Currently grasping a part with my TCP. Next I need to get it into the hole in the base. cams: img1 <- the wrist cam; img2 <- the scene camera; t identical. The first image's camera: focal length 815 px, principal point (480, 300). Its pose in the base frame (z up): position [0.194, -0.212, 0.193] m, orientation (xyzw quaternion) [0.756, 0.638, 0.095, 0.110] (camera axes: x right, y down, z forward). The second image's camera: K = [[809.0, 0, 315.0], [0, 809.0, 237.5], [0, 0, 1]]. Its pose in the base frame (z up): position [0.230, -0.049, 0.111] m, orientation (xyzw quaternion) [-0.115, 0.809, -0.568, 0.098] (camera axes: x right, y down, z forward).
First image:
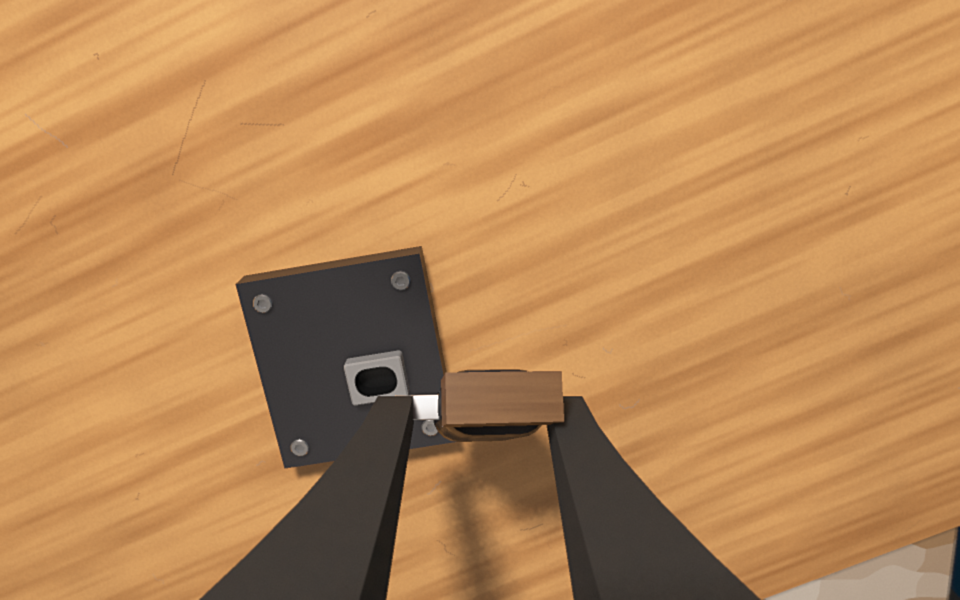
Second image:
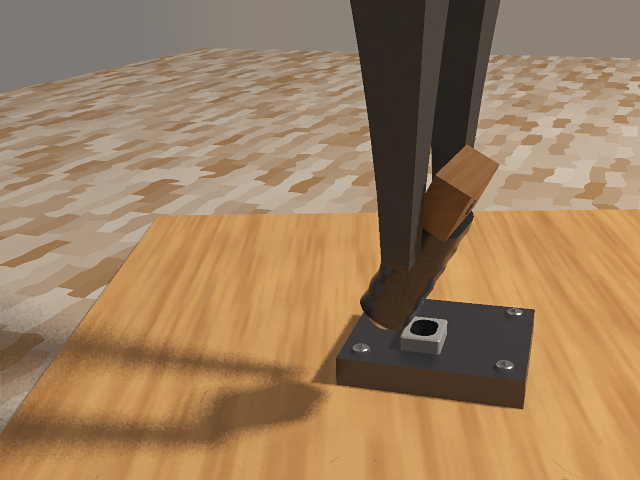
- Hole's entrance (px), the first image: (375, 381)
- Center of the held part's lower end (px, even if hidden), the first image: (476, 413)
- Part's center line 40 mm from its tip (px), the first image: (500, 399)
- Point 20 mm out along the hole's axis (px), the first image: (364, 417)
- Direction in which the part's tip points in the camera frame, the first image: [-0.11, 0.19, 0.98]
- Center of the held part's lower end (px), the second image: (383, 317)
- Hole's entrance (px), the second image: (424, 327)
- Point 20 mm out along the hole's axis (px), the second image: (425, 259)
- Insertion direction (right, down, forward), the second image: [0.03, 0.94, 0.34]
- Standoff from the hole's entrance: 13.2 mm
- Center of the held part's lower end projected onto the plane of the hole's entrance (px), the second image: (383, 364)
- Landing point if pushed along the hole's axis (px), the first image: (477, 389)

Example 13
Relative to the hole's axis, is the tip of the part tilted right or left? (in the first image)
Left

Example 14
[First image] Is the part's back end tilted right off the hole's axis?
Yes

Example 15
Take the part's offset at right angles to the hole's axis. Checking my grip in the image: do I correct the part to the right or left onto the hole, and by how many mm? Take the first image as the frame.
Left, 24.1 mm

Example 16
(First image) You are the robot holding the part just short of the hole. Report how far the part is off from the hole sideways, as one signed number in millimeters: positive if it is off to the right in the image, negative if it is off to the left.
+24.1 mm

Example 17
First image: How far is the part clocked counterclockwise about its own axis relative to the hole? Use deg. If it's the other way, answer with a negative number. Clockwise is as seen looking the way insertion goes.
-10

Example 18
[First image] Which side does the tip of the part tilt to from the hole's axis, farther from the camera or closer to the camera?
Farther

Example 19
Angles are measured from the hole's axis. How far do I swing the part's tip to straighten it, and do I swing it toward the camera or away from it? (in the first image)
28°, toward the camera

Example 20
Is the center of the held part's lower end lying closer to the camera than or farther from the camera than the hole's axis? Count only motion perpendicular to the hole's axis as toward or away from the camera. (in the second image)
Closer

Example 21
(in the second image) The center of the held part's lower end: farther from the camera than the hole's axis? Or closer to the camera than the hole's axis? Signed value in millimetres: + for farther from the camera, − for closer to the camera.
-21.8

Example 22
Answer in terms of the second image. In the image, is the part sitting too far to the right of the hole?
No
